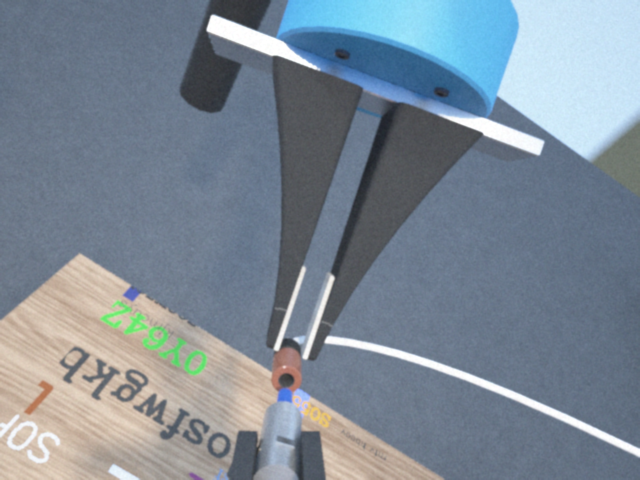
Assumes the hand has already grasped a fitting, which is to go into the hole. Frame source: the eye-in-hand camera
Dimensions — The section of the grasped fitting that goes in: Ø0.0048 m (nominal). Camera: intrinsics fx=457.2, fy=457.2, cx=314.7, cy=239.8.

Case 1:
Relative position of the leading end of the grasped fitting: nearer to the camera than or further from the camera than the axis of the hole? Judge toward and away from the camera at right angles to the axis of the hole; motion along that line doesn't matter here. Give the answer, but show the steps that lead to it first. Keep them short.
Tip at (285, 394), hole at (286, 380)
Gap along the axis ≈ 6.3 mm
Pushed straight in, it lands at (285, 384)
Its miss has a component of 3.9 px further from the camera
Scale that way ≈ 2.71 px/mm
Offset = 3.9 / 2.71 = 1.4 mm
Final answer: further

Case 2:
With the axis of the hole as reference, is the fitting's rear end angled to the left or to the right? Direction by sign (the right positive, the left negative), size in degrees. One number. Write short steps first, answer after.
Tip at (285, 394)
30 mm back along its center line: (278, 457)
If it were straight, that would be at (282, 457)
The difference has a component of 4.3 px to the left
At about 3.87 px/mm, that's 4.3 / 3.87 = 1.1 mm
Its rear end leans asin(1.1 / 30) = 2° that way, so its tip points to the right
Final answer: -2

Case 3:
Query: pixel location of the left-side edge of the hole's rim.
(278, 380)

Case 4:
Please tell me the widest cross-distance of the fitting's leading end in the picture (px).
15

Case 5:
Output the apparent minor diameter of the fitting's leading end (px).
13

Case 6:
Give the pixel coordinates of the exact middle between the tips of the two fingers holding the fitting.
(278, 447)

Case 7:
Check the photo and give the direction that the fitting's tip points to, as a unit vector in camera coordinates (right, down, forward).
[-0.01, -0.21, 0.98]
